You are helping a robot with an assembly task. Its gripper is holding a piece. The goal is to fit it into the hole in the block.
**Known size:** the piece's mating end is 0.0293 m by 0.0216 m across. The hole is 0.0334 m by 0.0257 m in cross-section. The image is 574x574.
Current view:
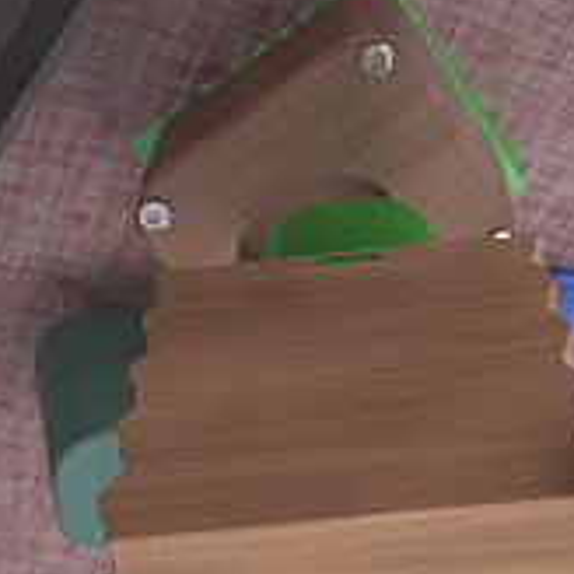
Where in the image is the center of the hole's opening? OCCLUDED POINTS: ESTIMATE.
[322, 254]

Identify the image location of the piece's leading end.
[352, 258]

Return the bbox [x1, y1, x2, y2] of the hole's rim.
[235, 174, 409, 329]

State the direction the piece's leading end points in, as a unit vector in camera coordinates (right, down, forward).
[-0.02, -0.55, 0.84]

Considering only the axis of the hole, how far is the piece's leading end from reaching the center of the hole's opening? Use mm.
20 mm

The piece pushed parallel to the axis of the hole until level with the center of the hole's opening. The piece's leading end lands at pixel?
[351, 215]

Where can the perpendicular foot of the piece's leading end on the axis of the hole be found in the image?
[321, 299]

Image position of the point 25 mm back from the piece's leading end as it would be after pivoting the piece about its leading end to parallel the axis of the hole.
[353, 320]

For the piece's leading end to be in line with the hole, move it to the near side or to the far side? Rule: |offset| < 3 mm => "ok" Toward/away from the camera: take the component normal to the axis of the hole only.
far side

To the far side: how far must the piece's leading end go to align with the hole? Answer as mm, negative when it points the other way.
7

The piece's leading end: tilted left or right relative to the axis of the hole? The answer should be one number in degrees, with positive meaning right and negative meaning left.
0

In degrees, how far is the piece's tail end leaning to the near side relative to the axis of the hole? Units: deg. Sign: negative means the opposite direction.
0

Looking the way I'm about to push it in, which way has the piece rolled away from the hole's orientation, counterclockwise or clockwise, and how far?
Clockwise, 29°.

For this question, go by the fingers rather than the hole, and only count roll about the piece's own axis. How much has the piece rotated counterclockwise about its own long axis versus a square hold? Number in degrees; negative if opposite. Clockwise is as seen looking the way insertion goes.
-18
